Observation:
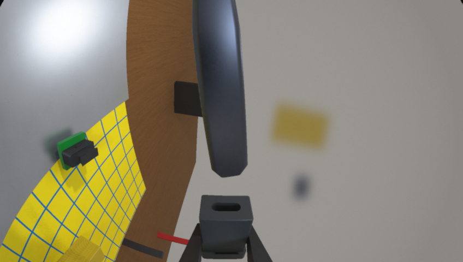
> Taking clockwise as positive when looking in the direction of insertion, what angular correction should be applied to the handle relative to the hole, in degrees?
5°

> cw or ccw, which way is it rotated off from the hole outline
ccw

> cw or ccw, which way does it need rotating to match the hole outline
cw

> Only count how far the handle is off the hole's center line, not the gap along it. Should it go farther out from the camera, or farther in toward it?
Farther out from the camera, 4.2 mm.

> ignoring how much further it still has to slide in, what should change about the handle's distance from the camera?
make it farther

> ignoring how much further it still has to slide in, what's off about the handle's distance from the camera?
it's too close

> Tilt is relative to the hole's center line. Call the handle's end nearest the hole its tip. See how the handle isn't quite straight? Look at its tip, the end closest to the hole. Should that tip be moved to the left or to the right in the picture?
Left

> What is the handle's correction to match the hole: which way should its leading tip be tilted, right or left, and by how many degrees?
Left, 9 degrees

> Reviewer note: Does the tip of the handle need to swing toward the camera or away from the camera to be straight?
The tip needs to swing 2° toward the camera.

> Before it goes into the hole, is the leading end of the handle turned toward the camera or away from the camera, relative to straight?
away
